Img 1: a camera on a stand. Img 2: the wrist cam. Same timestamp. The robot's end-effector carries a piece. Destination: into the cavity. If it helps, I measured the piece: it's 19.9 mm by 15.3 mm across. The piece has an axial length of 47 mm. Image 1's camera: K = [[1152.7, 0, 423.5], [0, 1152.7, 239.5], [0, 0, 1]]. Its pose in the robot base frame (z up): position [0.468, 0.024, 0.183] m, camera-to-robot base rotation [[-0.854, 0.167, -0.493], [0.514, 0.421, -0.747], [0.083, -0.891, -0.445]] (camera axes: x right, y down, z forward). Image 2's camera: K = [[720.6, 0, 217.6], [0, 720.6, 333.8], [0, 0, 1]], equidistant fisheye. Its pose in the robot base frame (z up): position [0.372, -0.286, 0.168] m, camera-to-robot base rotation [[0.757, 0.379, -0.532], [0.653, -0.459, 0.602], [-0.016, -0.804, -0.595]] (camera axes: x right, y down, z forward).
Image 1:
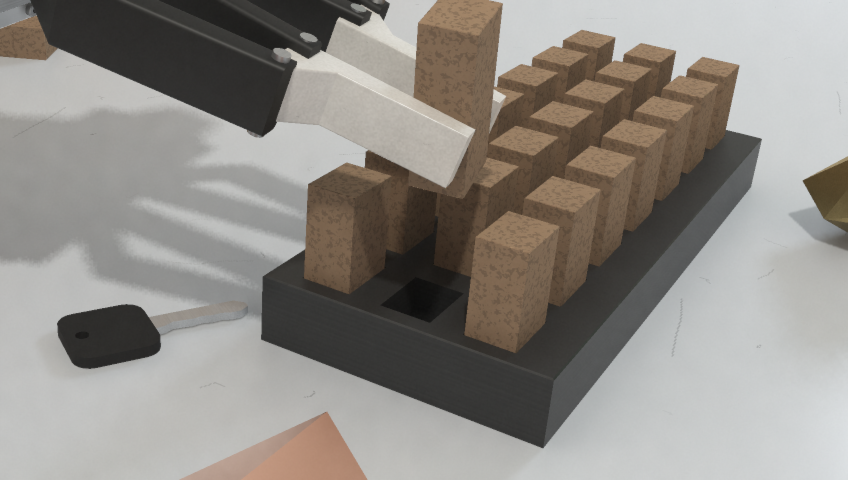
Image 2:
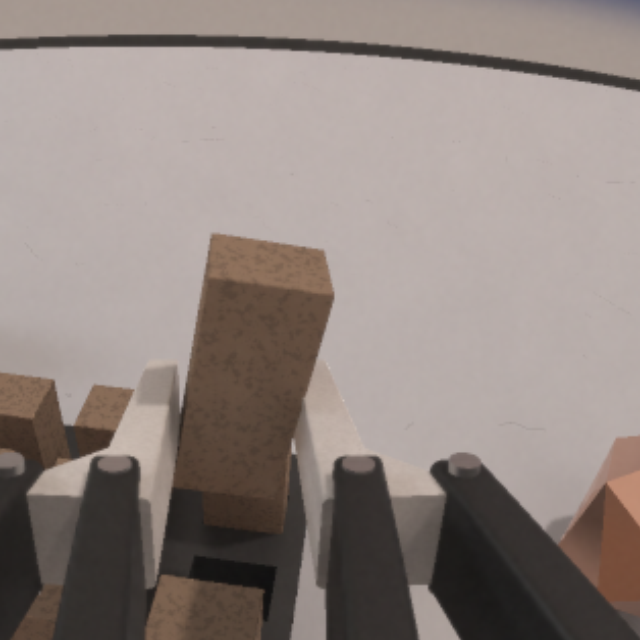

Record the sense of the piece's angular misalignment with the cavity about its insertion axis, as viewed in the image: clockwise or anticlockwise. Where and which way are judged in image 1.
anticlockwise

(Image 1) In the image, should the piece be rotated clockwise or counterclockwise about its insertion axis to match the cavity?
clockwise

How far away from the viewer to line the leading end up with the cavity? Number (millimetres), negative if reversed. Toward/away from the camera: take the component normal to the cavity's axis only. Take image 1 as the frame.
0.0
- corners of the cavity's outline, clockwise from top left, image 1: (380, 305), (415, 277), (463, 293), (429, 322)
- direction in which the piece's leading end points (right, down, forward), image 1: [-0.06, 0.80, 0.59]
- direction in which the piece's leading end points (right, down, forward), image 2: [-0.16, 0.81, 0.56]

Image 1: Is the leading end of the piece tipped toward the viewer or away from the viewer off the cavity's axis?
away

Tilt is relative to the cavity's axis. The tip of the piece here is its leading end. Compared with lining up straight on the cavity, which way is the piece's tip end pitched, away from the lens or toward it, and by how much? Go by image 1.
Away from the lens, 10°
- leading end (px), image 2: (224, 466)
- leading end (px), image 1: (447, 173)

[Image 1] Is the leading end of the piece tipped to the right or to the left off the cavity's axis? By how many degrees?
1° right
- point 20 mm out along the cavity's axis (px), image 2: (229, 537)
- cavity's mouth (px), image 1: (422, 299)
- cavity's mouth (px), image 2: (229, 587)
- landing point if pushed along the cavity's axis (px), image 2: (225, 575)
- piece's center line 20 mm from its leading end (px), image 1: (453, 109)
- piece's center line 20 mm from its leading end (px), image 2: (241, 390)
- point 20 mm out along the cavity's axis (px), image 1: (428, 236)
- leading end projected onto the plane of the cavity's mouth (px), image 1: (435, 300)

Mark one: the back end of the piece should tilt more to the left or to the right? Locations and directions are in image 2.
left

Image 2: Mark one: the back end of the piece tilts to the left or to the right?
right
